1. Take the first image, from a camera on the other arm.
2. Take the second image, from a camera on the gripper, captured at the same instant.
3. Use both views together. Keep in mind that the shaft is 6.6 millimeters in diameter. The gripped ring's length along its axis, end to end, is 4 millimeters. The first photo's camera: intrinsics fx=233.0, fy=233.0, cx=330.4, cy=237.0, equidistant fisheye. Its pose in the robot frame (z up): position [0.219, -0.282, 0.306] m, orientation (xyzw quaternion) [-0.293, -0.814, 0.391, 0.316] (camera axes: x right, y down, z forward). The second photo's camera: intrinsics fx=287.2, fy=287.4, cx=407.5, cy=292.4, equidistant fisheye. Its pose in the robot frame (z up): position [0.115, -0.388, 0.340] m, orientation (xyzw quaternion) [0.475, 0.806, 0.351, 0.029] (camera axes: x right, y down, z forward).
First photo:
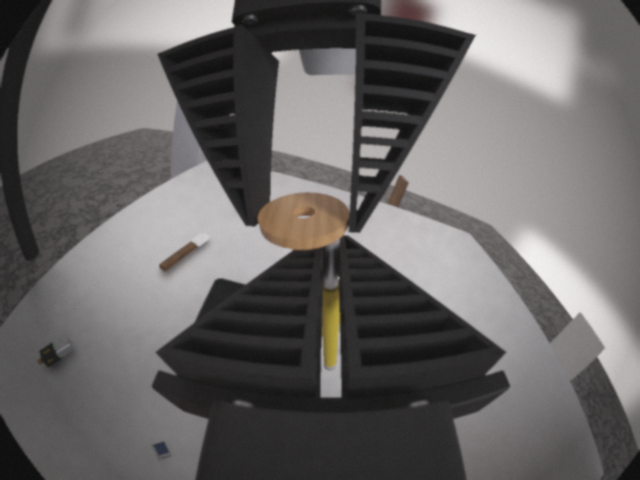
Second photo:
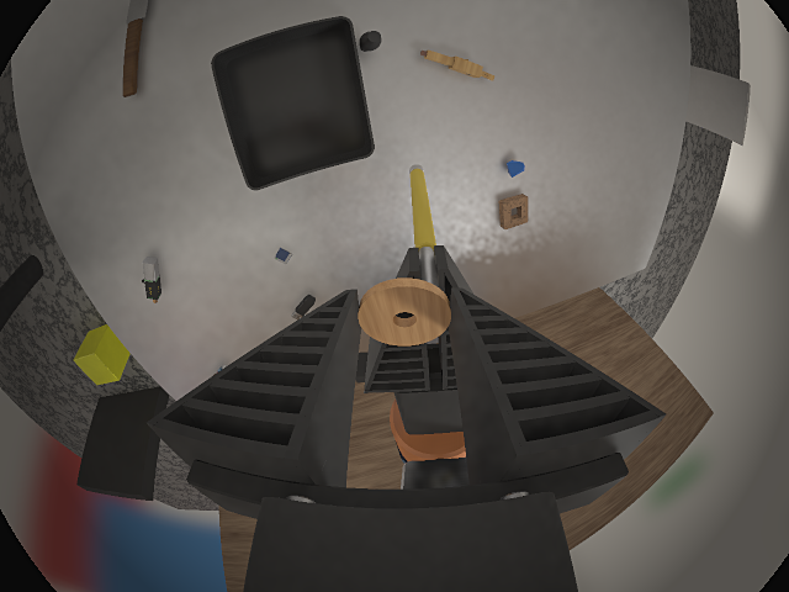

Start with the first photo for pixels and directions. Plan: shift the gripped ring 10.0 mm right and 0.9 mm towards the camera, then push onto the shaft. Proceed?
Yes. It's already straight, so go ahead.
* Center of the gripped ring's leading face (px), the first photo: [304, 221]
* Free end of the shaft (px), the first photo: [331, 239]
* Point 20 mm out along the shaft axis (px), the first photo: [331, 193]
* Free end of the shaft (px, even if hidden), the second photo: [430, 292]
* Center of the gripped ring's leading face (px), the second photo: [404, 310]
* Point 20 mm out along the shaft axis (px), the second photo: [434, 335]
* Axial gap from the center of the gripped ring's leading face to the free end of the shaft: 8.2 mm
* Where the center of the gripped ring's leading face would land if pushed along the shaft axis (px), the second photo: [404, 294]
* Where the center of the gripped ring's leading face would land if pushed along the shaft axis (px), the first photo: [305, 239]
